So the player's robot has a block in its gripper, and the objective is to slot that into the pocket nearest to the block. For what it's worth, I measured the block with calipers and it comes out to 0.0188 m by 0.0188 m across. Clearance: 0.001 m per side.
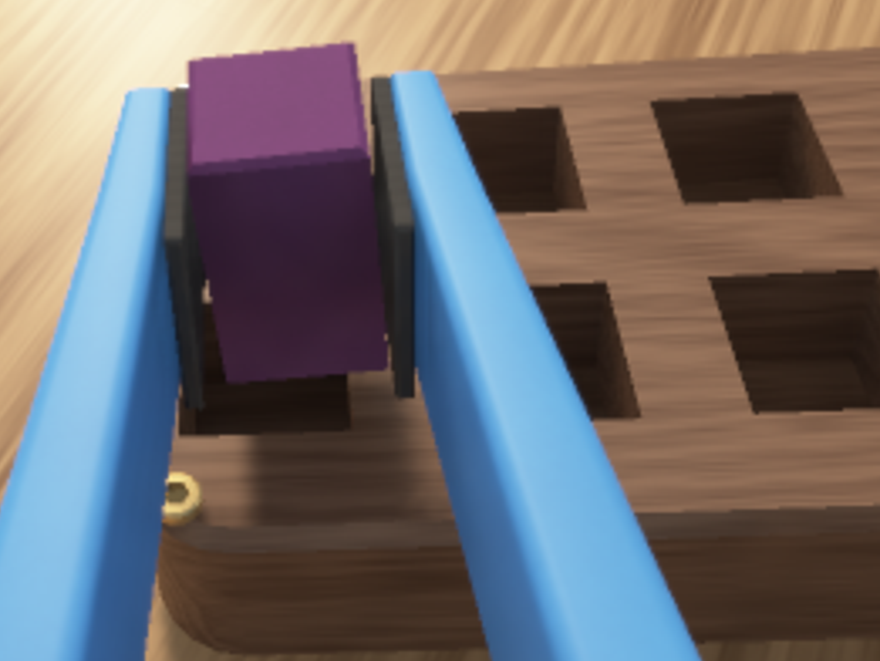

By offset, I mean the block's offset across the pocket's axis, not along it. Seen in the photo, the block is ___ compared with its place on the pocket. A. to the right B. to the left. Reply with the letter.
A

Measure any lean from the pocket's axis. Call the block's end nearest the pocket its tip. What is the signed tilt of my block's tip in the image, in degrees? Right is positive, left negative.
2°

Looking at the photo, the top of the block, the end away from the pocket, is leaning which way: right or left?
left

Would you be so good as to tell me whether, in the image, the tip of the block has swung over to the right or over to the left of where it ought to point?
It has swung 2° over to the right.
